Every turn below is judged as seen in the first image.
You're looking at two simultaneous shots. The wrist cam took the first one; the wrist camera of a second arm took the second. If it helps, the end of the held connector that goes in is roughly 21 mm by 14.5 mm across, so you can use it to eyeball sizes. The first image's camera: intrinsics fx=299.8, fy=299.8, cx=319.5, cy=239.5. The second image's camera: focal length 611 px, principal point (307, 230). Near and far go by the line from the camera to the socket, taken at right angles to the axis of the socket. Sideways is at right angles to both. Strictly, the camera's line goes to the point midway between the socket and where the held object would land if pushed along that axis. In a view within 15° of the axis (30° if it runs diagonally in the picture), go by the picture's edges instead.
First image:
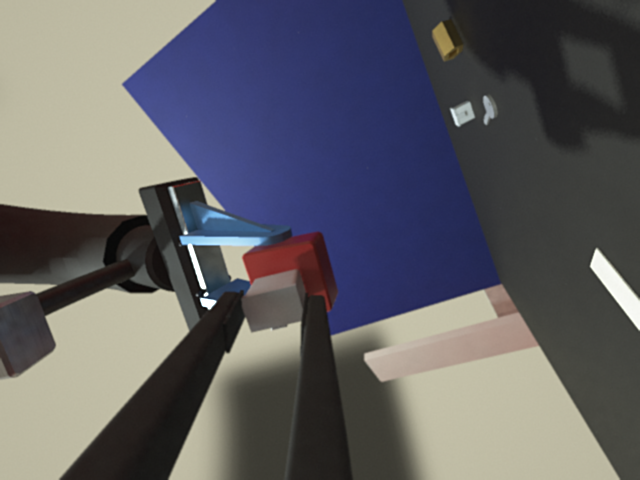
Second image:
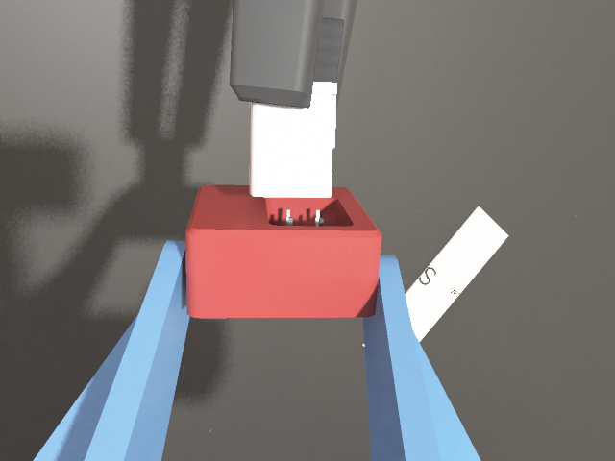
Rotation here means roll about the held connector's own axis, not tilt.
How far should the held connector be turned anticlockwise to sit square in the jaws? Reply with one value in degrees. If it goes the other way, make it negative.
-17
